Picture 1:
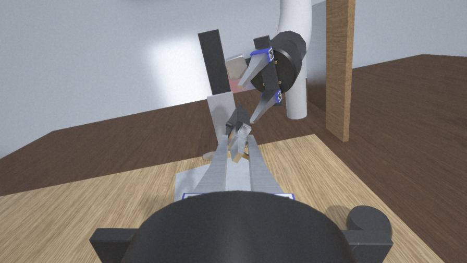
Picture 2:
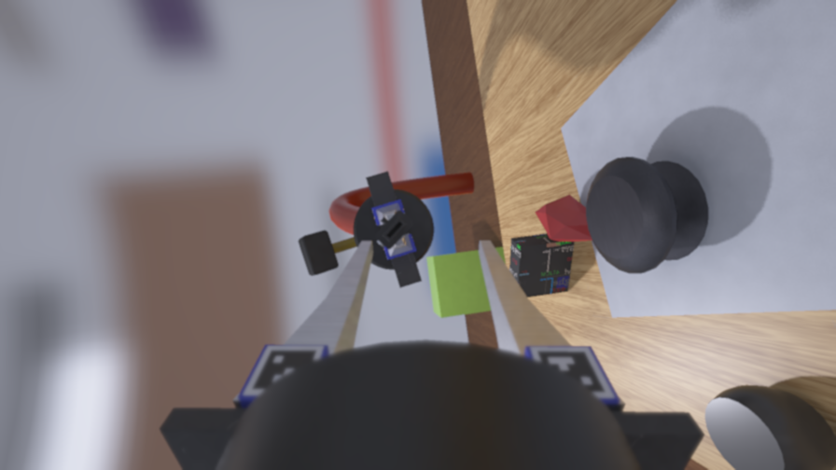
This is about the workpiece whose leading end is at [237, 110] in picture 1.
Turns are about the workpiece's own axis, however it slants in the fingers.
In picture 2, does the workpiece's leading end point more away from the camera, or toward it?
Toward
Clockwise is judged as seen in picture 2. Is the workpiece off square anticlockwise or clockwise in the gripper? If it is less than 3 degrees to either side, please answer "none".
Anticlockwise
